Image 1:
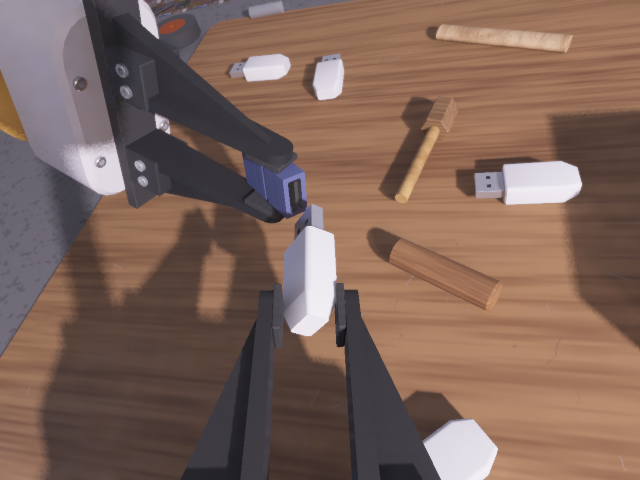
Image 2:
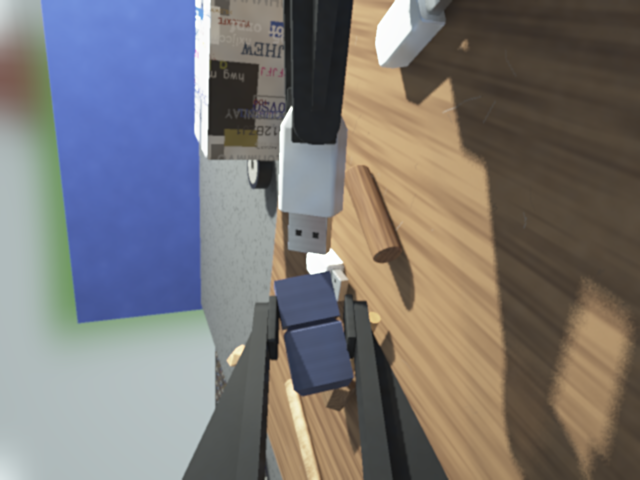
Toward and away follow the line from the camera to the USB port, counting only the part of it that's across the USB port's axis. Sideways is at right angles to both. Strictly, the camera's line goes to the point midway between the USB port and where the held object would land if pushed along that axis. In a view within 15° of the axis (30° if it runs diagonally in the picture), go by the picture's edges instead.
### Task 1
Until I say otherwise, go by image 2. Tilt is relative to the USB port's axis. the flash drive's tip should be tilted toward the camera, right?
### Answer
yes
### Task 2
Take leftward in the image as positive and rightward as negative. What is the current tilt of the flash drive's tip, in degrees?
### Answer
13°
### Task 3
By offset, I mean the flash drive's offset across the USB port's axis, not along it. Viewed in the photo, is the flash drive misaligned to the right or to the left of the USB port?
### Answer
Right
